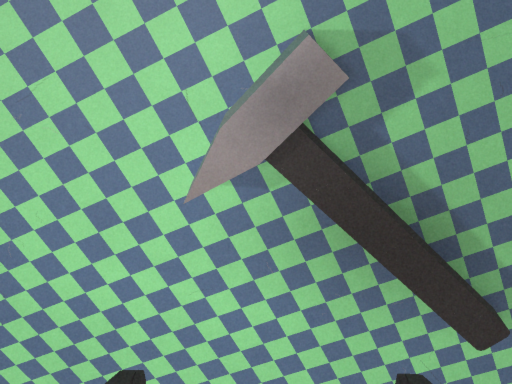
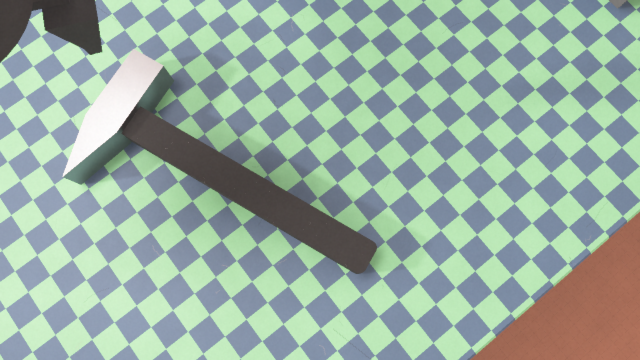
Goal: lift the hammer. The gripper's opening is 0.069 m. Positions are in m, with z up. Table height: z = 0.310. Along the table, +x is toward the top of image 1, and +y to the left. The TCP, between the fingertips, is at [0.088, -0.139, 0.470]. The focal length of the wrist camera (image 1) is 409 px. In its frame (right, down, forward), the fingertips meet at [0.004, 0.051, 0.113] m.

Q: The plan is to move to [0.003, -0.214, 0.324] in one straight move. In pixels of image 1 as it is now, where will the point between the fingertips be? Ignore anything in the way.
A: [377, 284]

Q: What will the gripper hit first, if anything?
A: The hammer

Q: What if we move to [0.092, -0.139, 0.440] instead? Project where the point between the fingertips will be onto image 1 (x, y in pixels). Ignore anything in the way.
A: [269, 293]

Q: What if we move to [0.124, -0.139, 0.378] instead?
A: [270, 141]

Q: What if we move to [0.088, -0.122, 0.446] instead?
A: [218, 313]

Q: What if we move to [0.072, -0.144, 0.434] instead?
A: [281, 324]
